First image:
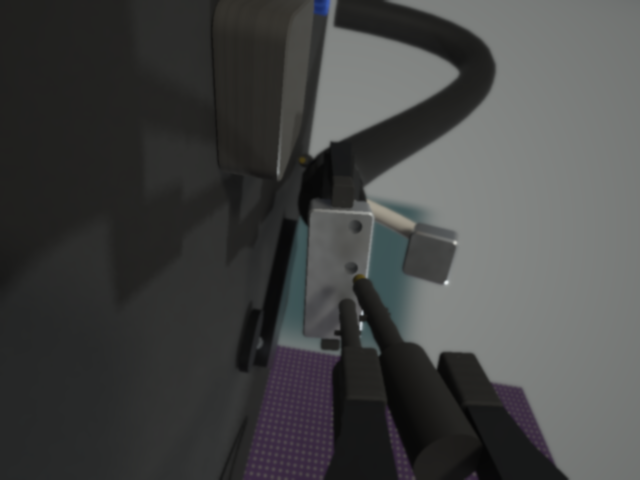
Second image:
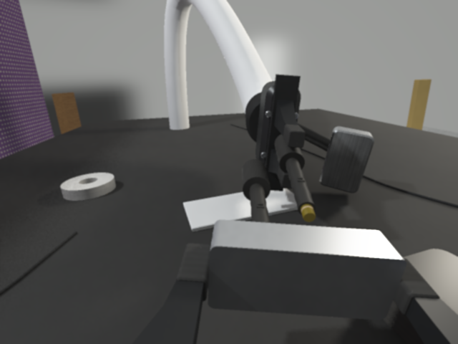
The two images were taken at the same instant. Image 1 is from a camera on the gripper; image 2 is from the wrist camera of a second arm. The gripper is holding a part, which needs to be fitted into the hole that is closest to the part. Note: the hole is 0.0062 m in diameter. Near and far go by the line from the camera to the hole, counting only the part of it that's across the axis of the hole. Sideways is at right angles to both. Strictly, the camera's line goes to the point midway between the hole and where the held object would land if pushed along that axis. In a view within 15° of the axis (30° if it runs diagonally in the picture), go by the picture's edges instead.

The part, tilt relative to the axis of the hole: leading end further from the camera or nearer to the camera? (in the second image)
Further
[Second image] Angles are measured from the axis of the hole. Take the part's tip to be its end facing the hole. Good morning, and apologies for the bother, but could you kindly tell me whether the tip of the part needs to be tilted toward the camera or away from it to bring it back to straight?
Toward
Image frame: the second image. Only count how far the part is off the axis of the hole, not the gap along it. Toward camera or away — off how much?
0.7 mm toward the camera.
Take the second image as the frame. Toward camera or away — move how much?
0.7 mm away from the camera.
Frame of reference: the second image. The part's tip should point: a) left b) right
b
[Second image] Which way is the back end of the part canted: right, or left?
It's canted right.
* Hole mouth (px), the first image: (350, 268)
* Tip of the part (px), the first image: (359, 279)
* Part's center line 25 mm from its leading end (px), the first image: (377, 316)
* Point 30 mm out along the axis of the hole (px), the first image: (356, 306)
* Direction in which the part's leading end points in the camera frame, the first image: [-0.16, -0.36, 0.92]
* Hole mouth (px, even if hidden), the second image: (311, 241)
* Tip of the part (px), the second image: (309, 217)
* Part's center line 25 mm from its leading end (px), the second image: (299, 185)
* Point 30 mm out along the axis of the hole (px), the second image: (296, 203)
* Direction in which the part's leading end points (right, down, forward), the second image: [-0.03, 0.50, -0.87]
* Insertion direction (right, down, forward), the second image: [-0.02, 0.36, -0.93]
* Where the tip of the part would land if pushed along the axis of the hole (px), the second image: (318, 237)
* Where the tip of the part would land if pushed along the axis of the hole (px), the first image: (356, 263)
